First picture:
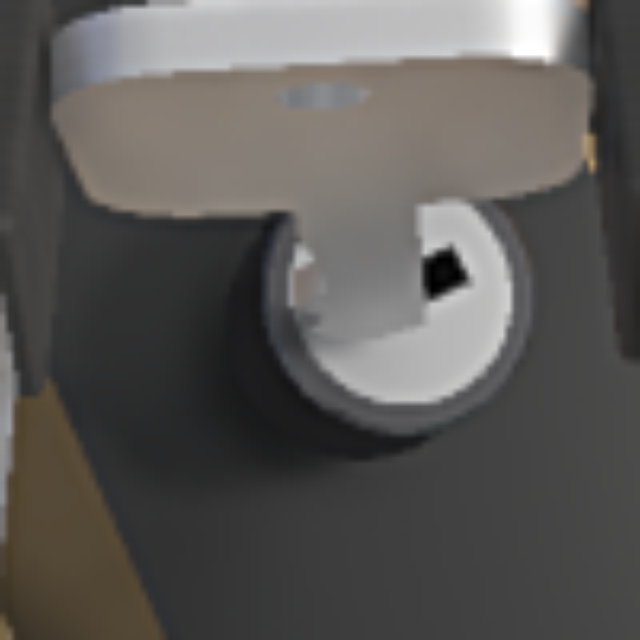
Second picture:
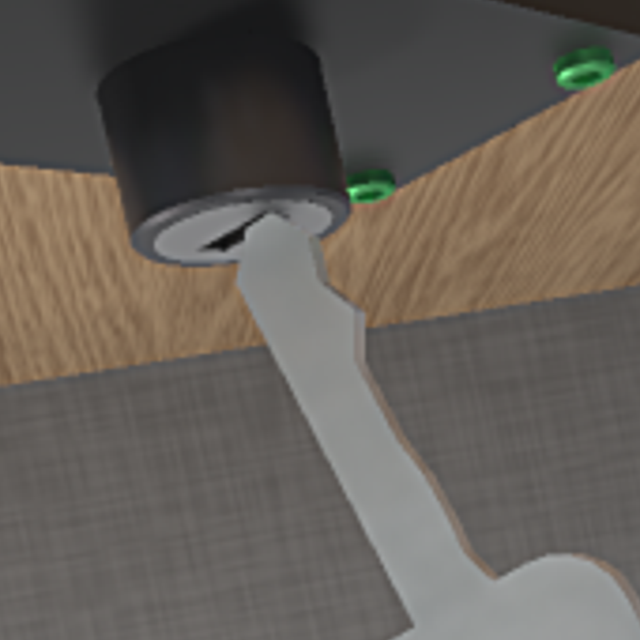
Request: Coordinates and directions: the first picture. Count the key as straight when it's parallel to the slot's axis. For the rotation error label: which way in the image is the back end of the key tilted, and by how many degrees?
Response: Left, 15°
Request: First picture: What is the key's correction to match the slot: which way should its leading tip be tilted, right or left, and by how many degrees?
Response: Left, 15 degrees
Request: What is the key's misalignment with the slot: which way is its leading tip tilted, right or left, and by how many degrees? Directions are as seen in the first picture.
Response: Right, 15 degrees
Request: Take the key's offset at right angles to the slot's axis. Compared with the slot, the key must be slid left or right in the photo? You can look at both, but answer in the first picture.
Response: Right
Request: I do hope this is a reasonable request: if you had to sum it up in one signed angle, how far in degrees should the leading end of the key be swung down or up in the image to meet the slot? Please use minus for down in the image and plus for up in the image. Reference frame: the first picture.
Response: +2°
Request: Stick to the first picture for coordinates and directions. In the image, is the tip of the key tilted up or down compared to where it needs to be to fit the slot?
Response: down
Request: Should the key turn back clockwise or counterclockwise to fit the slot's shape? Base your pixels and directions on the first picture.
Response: counterclockwise
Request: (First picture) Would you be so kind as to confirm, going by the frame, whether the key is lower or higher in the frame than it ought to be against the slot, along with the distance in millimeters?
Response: Lower, 2.2 mm
